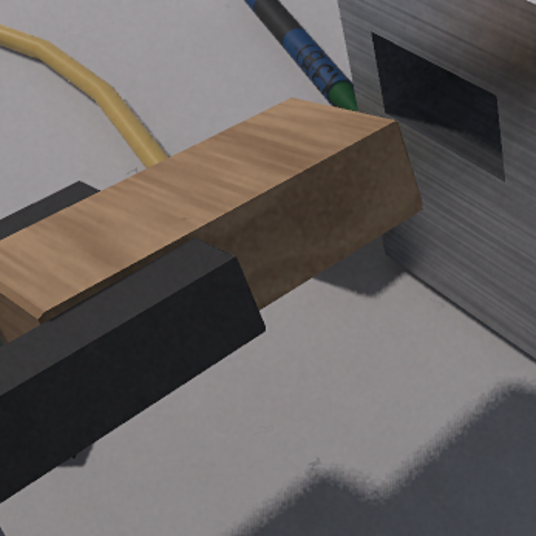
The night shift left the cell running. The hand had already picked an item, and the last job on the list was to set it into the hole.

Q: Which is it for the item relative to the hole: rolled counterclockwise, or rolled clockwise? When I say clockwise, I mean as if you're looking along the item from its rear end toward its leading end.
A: Counterclockwise
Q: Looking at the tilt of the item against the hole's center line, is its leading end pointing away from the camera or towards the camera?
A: Away
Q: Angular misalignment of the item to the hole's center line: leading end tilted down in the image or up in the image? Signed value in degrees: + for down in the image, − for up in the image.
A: 1
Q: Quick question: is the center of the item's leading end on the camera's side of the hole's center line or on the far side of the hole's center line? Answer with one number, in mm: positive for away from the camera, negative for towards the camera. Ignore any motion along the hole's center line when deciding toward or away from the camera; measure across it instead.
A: 4.7
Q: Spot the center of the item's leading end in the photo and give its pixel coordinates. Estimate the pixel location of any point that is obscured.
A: (358, 148)
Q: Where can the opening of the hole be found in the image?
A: (436, 105)
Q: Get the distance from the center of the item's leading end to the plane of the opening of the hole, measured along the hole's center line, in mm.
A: 17.4 mm
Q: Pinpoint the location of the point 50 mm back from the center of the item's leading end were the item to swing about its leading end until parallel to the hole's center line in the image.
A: (122, 283)
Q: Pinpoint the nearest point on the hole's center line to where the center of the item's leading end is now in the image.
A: (368, 144)
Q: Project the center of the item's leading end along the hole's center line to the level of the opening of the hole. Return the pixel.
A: (426, 110)
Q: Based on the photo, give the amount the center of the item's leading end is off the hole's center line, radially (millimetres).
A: 4.7 mm
